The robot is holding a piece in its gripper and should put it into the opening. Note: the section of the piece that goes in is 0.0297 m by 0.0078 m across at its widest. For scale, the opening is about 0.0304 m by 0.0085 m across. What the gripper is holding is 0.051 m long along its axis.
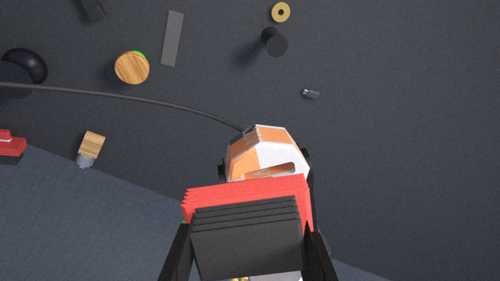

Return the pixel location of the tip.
(249, 185)
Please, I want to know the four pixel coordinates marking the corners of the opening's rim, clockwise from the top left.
(240, 174), (294, 160), (296, 172), (243, 185)
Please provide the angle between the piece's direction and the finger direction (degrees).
0
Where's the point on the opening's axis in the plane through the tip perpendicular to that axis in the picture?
(271, 181)
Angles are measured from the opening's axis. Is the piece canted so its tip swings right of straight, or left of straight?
Right
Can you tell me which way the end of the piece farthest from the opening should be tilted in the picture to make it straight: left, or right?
Right
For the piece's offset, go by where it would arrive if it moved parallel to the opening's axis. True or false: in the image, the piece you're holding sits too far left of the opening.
True
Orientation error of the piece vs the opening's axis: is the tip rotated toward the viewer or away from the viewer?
away
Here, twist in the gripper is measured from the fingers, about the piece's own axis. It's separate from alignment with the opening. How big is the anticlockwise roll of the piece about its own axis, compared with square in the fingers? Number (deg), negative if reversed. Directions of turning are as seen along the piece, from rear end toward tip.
13
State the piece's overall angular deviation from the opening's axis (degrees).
11
